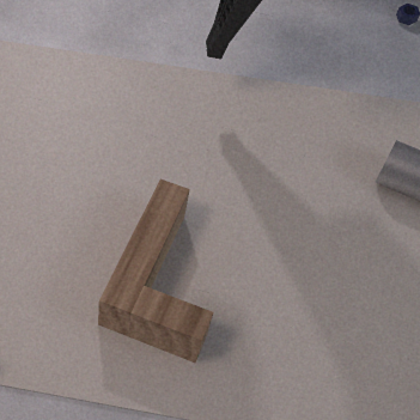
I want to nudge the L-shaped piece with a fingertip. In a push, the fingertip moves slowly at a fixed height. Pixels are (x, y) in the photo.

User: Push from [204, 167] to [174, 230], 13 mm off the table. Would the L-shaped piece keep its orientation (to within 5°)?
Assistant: Yes.
